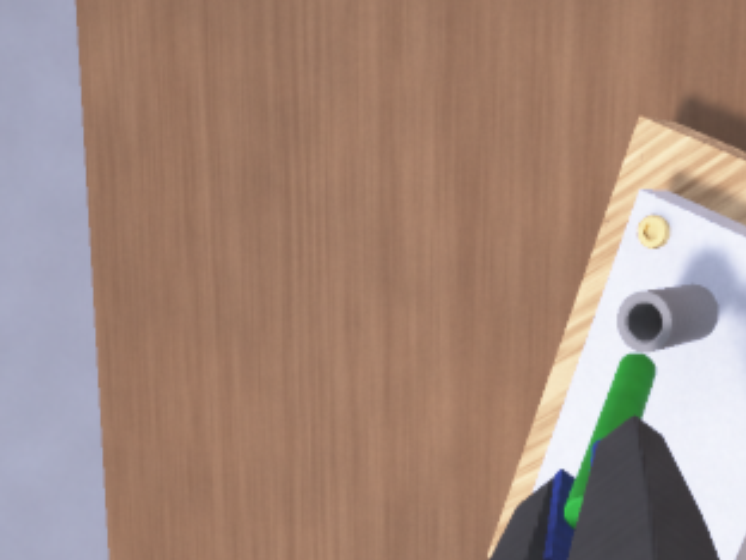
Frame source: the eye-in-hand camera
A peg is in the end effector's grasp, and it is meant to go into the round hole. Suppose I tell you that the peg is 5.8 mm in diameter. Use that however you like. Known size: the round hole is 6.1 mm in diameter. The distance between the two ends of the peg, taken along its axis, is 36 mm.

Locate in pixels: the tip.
[637, 368]
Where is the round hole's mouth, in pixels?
[643, 322]
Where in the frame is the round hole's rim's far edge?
[627, 326]
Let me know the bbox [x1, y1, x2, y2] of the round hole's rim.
[626, 302, 661, 341]
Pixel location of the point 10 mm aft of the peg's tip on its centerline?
[625, 404]
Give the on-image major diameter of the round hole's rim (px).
39 px
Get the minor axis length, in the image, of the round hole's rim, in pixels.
35 px
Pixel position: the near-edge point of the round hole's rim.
[660, 317]
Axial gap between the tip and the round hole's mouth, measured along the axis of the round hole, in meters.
0.0080 m
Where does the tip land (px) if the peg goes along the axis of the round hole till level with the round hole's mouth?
[661, 361]
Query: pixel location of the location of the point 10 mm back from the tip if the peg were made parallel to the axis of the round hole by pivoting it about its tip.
[605, 377]
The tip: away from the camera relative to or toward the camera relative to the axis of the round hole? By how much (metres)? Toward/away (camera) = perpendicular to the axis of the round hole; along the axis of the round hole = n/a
Toward, 0.0013 m
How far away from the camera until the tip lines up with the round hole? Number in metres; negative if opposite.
0.0013
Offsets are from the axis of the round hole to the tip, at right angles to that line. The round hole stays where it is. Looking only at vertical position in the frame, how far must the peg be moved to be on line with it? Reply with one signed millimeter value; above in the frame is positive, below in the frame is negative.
+6.6 mm
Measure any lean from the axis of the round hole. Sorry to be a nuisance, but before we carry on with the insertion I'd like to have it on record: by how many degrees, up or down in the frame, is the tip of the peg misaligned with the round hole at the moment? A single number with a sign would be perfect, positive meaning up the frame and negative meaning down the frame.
+26°
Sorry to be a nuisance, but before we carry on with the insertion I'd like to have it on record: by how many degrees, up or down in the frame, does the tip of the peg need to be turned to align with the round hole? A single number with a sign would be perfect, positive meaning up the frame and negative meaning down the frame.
-26°
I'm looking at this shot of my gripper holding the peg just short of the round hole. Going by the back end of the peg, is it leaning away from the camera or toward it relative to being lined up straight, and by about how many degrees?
Toward the camera, 9°
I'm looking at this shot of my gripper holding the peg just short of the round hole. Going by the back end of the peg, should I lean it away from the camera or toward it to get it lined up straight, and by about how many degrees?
Away from the camera, 9°
